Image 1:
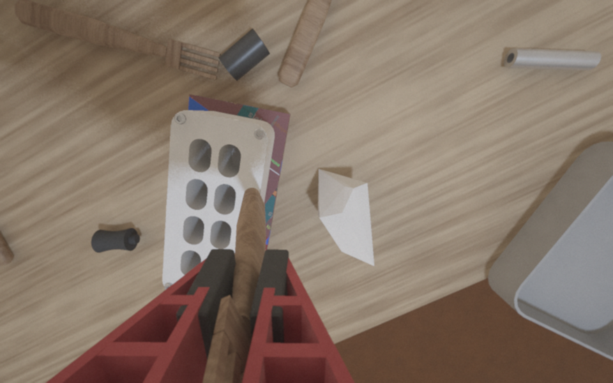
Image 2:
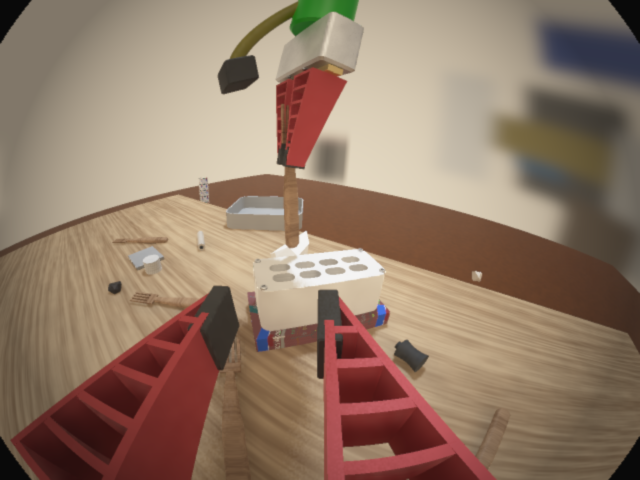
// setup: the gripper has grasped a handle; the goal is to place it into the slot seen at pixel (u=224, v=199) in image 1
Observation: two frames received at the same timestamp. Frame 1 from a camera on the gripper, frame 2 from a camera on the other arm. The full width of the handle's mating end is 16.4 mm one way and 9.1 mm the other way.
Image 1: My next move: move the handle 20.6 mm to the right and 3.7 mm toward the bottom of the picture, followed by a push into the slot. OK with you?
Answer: No. That move goes the wrong way. Tilt the handle's tail end 7.7 degrees to the left, pivoting on its leading end. Roll it 31.2 degrees clockwise, as seen from its tail end. Shift the handle 20.6 mm to the left and 3.7 mm toward the bottom of the picture. Then guide it straight in.
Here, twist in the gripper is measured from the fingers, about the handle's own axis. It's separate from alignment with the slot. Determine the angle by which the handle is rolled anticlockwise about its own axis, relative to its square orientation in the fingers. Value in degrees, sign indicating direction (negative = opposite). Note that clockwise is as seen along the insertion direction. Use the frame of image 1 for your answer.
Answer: 20.7
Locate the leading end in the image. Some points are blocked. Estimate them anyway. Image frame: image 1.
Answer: x=254, y=198
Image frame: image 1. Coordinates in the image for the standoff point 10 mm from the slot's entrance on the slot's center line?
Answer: x=220, y=204
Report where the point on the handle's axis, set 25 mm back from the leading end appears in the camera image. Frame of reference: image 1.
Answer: x=253, y=213
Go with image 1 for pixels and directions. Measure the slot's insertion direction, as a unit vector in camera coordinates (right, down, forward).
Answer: [-0.02, -0.28, 0.96]
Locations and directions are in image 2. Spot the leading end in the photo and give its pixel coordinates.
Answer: x=292, y=247
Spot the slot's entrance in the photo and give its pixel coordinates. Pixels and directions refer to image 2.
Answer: x=305, y=264
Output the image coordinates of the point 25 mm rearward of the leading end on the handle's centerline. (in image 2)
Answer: x=291, y=223
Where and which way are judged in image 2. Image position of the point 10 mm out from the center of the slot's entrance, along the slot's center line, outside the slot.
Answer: x=305, y=255
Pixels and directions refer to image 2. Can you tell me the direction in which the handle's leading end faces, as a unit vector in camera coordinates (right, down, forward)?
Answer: [0.01, 0.96, 0.30]
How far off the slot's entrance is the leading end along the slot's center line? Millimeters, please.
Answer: 10.6 mm
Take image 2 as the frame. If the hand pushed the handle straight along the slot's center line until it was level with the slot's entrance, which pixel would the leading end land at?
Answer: x=292, y=256
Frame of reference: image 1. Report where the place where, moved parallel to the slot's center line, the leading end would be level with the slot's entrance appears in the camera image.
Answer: x=257, y=193
